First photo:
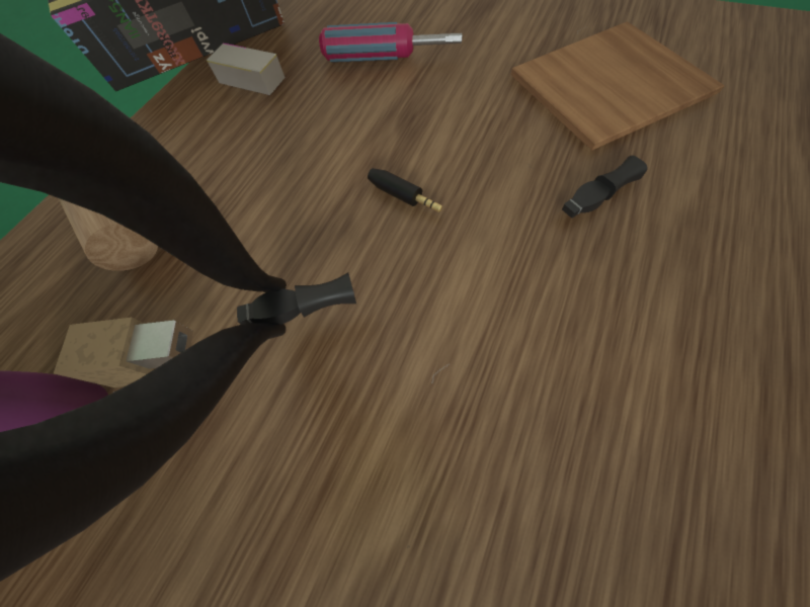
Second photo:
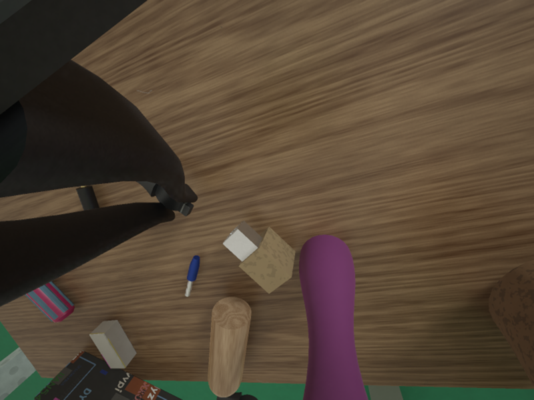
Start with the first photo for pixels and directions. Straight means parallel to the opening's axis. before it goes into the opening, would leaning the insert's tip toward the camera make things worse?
yes
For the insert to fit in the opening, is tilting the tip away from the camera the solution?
Yes
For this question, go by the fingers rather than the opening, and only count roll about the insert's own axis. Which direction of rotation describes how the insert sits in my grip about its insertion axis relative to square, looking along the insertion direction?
Clockwise
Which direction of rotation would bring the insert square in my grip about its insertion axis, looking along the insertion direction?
Counterclockwise
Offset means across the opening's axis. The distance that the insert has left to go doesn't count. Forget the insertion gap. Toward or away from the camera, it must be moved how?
Away from the camera
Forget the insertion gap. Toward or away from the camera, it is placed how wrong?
Too much toward the camera
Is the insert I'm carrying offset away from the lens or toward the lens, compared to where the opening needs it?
It's offset toward the lens.
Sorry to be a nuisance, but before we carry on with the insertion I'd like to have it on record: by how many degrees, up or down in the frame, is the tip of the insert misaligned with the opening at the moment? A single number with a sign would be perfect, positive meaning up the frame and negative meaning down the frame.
-8°
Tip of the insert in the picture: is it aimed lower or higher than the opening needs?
lower
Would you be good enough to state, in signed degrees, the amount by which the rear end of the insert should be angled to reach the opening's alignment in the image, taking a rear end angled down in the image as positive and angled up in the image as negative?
+8°
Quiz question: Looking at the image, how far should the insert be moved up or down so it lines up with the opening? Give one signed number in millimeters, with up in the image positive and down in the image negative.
-7.1 mm
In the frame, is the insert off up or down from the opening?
up
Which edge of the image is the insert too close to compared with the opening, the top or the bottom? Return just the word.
top
